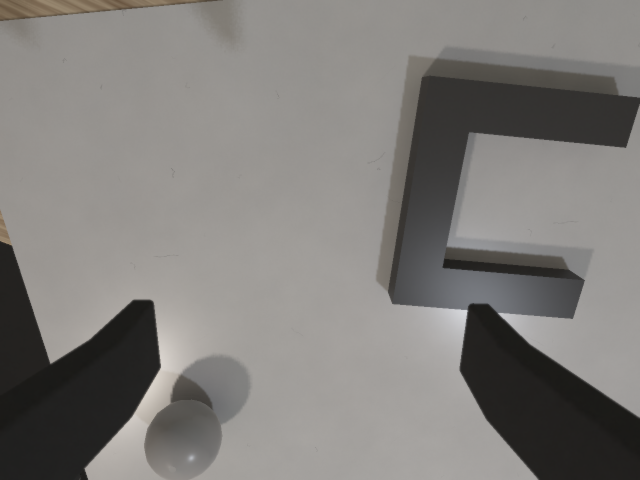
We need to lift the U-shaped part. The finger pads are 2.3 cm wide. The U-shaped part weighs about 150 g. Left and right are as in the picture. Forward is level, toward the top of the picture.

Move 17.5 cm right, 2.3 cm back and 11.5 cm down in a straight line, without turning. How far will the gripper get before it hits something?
All the way
